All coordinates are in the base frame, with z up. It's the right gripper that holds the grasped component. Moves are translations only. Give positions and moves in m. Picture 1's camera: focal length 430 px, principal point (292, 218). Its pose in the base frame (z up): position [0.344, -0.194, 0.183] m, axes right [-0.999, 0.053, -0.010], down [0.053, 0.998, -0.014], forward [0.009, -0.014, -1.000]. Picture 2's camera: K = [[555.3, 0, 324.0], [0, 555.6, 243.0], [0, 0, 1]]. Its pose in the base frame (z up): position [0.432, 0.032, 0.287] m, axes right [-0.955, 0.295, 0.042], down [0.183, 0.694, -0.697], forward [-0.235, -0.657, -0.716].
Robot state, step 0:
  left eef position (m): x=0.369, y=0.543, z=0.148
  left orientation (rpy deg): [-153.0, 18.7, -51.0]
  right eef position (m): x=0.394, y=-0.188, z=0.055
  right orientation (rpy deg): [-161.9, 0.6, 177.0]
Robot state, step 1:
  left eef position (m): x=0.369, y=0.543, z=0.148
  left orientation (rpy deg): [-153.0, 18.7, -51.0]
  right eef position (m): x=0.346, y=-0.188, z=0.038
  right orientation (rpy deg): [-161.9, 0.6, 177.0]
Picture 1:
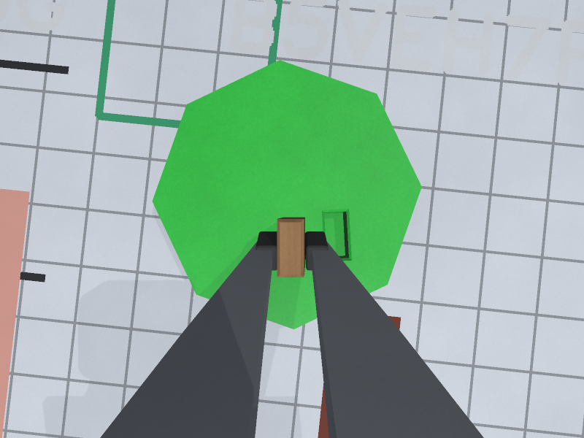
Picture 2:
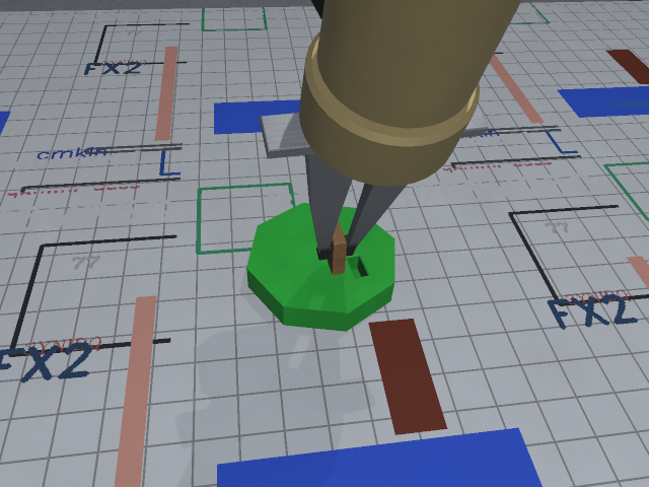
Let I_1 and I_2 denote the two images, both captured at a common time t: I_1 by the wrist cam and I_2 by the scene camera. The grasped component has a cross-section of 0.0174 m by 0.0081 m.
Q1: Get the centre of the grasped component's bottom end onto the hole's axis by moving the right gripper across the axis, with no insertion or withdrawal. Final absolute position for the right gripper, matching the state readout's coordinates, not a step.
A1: x=0.330, y=-0.189, z=0.038
